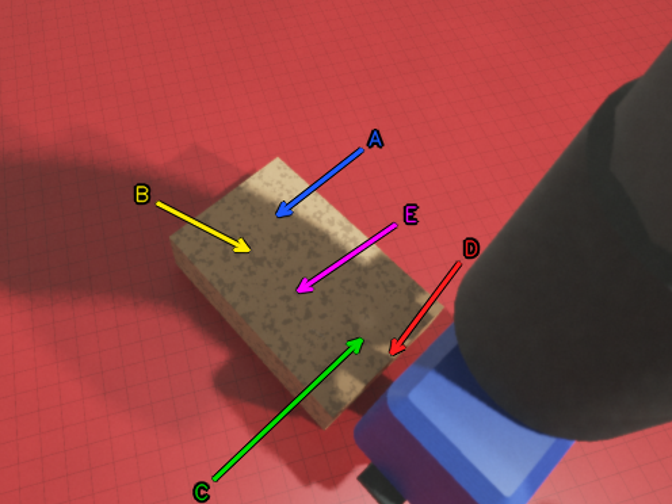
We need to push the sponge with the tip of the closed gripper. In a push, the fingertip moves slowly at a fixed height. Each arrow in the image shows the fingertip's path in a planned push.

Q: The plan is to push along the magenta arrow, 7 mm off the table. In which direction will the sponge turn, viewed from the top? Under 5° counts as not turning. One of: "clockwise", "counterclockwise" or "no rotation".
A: no rotation

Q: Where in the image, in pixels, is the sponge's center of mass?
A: [299, 283]

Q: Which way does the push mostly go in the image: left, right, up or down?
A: left

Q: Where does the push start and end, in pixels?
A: From [394, 225] to [299, 290]
